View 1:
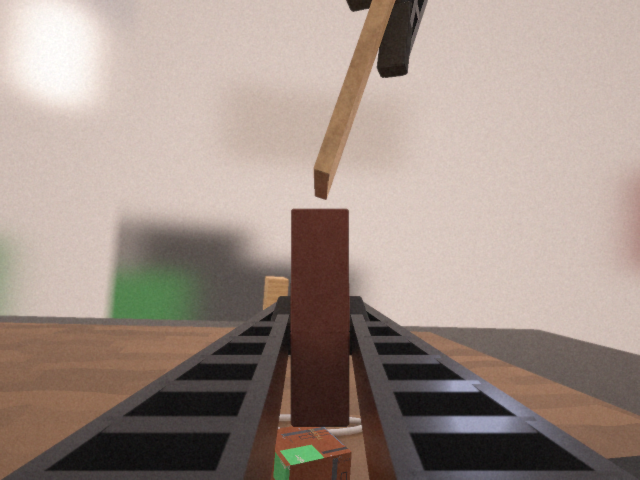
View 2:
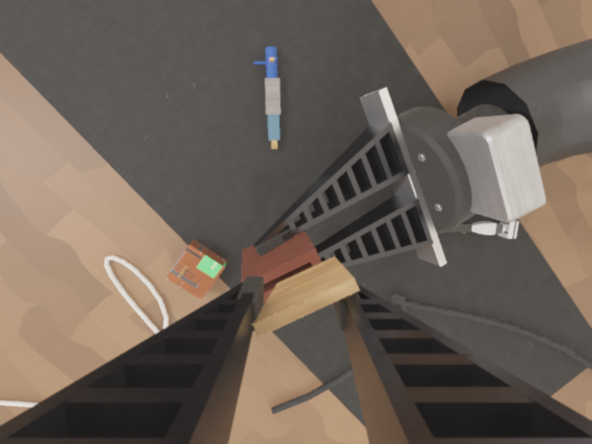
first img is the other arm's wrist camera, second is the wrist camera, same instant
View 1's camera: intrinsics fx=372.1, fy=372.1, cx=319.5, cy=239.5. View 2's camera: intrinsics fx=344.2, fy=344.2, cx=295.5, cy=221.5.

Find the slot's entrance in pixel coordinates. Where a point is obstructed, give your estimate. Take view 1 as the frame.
(320, 217)
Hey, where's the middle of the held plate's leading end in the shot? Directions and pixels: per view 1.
(320, 187)
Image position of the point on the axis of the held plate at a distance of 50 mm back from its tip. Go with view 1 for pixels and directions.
(376, 26)
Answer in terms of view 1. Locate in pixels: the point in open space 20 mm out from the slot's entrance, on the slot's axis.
(320, 153)
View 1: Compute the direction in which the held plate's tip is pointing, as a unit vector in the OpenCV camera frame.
[-0.32, 0.94, -0.08]
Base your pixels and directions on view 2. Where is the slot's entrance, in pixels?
(284, 278)
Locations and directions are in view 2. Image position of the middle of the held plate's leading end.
(307, 273)
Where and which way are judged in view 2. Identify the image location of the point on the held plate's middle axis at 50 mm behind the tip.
(306, 292)
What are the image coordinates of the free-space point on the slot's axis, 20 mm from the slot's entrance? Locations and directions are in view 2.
(288, 296)
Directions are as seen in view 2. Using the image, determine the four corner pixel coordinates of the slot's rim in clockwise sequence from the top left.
(254, 288), (310, 261), (313, 268), (258, 295)
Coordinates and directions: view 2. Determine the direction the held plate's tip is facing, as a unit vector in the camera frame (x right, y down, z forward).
[0.04, 0.02, 1.00]
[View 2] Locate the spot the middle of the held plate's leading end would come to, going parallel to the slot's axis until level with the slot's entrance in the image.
(305, 268)
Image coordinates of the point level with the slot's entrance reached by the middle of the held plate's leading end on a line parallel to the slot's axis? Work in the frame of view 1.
(320, 212)
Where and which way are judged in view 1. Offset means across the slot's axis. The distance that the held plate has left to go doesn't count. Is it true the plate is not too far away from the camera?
Yes
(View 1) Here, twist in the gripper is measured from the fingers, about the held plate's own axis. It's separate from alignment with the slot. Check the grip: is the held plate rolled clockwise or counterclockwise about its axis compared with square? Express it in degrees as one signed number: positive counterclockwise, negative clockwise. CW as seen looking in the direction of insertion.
+25
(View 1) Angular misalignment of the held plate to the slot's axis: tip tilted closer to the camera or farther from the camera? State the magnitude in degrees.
closer, 3°
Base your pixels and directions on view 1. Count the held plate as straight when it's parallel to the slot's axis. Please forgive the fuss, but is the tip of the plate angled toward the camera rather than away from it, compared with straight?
Yes
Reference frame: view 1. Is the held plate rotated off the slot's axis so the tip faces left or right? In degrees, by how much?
left, 19°
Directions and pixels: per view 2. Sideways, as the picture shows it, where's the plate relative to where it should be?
Too far right
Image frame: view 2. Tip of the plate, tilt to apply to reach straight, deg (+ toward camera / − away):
18°
